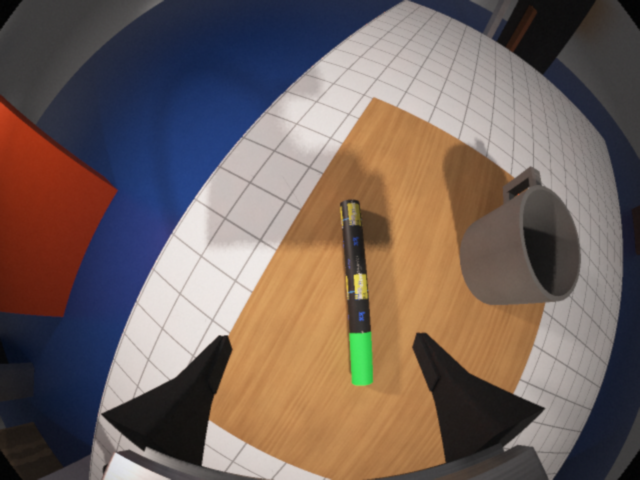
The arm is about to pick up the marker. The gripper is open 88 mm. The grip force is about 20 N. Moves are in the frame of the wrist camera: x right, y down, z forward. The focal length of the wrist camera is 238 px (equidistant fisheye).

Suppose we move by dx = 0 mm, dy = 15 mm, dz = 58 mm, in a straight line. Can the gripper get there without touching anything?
Yes.

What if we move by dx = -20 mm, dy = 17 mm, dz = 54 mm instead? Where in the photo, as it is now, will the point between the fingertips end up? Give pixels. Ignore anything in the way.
[292, 334]

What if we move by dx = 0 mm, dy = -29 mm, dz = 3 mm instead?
[322, 283]

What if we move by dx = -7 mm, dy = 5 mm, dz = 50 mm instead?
[310, 321]

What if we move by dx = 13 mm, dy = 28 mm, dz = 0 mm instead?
[348, 392]

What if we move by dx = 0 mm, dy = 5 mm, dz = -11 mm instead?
[322, 366]

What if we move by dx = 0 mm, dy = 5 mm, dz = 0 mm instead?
[322, 356]

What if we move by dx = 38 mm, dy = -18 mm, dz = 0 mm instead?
[404, 306]
